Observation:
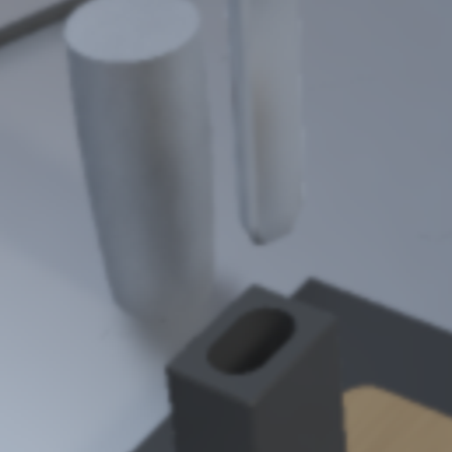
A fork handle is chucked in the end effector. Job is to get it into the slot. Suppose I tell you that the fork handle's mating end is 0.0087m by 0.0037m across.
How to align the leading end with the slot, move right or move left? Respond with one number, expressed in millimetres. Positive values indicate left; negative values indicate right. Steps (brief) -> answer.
Leading end at (271, 235), slot at (252, 340)
Gap along the axis ≈ 17.7 mm
Pushed straight in, it lands at (282, 353)
Its miss has a component of 29.0 px right
Scale that way ≈ 8.37 px/mm
Offset = 29.0 / 8.37 = 3.5 mm
So: 3.5

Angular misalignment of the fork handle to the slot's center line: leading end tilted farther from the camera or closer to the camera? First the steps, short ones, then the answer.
If it were straight, the fork handle would be seen about 52° from end-on
It's seen about 55° from end-on
Its top leans 55 - 52 = 3° farther from the camera, so its leading end points closer to the camera
So: Closer

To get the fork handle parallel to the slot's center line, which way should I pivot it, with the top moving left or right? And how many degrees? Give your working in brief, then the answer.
Leading end at (271, 235)
30 mm back along its center line: (262, 9)
If it were straight, that would be at (252, 16)
The difference has a component of 11.3 px right
At about 9.13 px/mm, that's 11.3 / 9.13 = 1.2 mm
Its top leans asin(1.2 / 30) = 2° that way, so its leading end points left
So: 2 degrees left

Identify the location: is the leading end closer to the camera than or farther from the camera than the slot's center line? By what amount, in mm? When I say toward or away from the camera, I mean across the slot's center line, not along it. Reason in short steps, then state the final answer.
Leading end at (271, 235), slot at (252, 340)
Gap along the axis ≈ 17.7 mm
Pushed straight in, it lands at (282, 353)
Its miss has a component of 16.6 px closer to the camera
Scale that way ≈ 5.54 px/mm
Offset = 16.6 / 5.54 = 3.0 mm
So: 3.0 mm closer

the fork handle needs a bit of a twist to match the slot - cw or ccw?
ccw

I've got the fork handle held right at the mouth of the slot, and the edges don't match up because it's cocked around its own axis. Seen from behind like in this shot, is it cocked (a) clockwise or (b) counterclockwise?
a

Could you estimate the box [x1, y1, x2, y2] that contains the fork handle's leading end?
[251, 224, 291, 245]

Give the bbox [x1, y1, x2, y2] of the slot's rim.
[206, 307, 296, 375]

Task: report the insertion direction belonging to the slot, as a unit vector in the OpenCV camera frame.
[0.04, 0.88, 0.47]

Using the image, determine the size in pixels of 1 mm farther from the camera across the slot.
5.5

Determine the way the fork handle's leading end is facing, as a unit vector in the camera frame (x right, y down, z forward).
[0.01, 0.90, 0.43]
